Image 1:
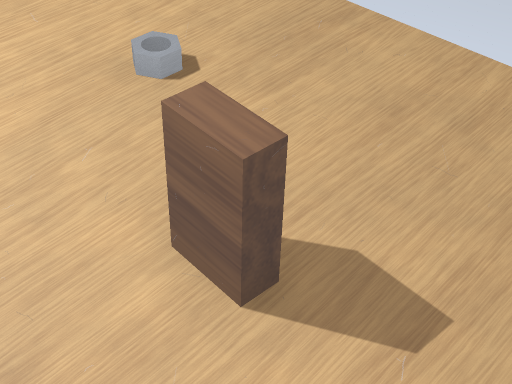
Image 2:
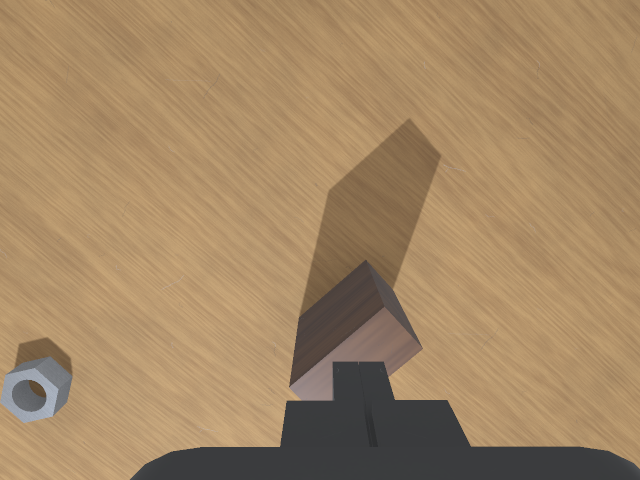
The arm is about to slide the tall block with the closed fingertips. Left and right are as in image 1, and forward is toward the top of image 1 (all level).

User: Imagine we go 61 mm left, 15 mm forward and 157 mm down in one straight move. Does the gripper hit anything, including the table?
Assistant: Yes.
